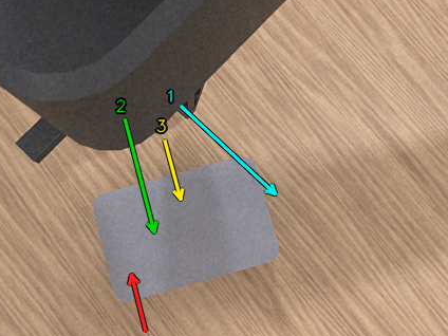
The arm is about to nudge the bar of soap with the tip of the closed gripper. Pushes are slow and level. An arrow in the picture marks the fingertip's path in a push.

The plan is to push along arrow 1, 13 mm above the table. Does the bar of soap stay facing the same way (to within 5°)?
No
